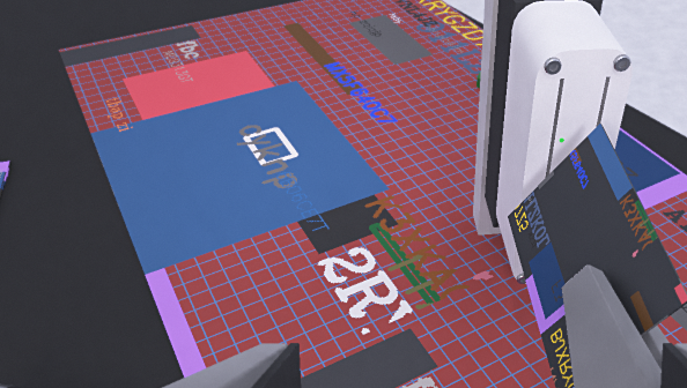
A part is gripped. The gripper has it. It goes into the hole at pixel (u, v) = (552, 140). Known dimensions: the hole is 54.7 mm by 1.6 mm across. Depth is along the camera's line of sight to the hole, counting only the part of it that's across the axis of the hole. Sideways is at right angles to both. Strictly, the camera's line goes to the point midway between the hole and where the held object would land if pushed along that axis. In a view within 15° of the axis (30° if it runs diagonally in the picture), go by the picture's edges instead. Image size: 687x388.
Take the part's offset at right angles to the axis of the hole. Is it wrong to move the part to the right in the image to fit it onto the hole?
No

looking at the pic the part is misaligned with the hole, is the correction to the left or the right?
to the right

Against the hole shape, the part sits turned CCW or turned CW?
CW

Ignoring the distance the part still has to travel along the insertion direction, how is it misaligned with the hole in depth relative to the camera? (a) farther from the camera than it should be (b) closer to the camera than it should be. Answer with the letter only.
a

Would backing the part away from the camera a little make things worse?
Yes
